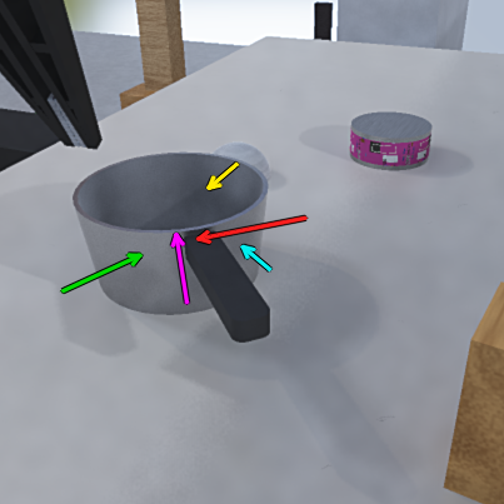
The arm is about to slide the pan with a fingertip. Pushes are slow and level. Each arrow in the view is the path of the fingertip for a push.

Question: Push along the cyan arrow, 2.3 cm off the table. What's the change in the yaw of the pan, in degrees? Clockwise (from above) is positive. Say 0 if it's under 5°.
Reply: -8
